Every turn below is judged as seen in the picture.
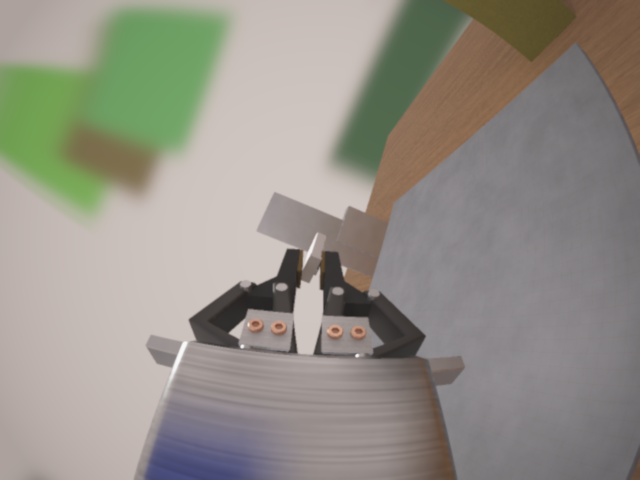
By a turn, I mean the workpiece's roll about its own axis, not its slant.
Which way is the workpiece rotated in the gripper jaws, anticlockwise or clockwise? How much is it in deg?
18 degrees clockwise
